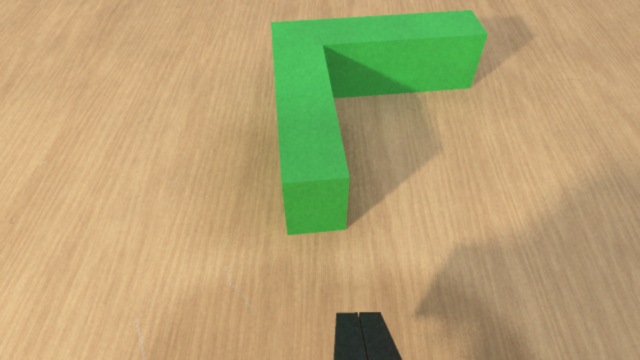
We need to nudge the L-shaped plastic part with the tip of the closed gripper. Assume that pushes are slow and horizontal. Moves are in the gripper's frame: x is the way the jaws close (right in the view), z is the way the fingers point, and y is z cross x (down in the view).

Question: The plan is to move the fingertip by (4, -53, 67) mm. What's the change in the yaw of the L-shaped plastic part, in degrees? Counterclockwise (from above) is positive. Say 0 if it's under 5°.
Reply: 0

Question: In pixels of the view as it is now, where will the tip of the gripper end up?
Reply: (351, 119)

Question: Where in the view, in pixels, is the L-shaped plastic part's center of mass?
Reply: (347, 86)
